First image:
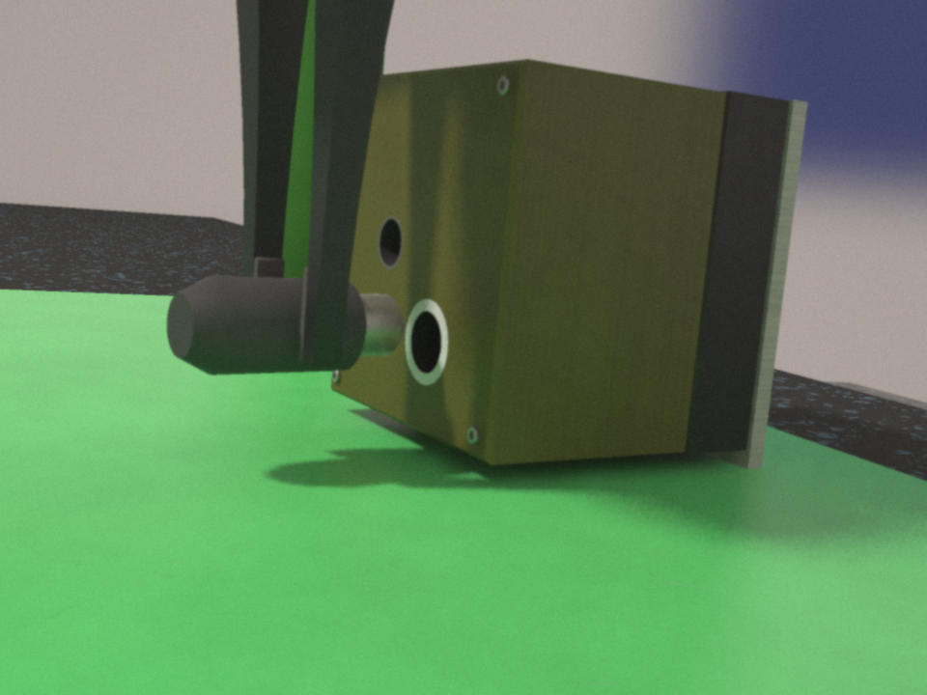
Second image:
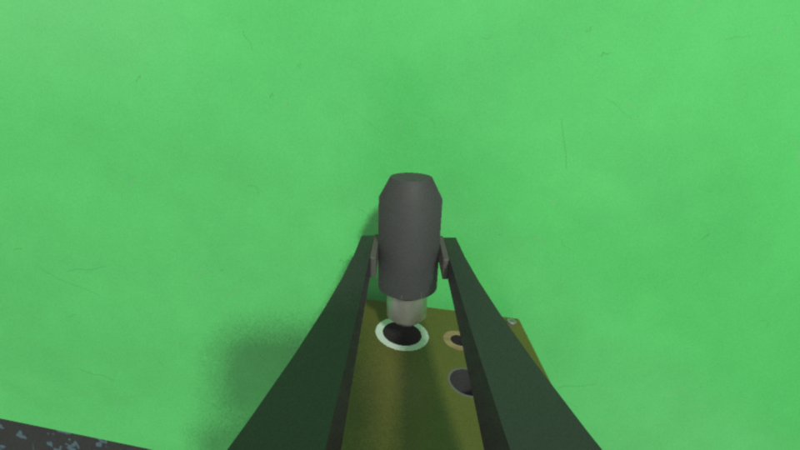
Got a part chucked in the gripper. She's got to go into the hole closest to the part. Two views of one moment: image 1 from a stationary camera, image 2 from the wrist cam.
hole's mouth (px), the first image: (426, 342)
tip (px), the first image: (391, 325)
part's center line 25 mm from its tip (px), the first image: (299, 325)
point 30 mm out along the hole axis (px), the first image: (311, 341)
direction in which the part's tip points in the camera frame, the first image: [0.79, -0.01, 0.62]
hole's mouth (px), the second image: (402, 333)
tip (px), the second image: (406, 318)
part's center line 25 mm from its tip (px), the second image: (408, 256)
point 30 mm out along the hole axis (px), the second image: (413, 264)
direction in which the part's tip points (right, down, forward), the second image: [-0.02, 0.94, 0.34]
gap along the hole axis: 9.6 mm
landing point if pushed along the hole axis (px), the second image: (402, 339)
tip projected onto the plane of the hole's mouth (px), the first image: (426, 325)
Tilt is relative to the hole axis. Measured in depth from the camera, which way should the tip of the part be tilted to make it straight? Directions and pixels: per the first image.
Toward the camera
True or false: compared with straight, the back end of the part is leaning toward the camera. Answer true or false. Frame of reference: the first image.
true
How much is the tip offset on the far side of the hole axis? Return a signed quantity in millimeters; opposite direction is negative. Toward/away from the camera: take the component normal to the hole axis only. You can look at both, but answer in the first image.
-0.3
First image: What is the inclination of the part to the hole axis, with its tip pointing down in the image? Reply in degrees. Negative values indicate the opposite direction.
-1
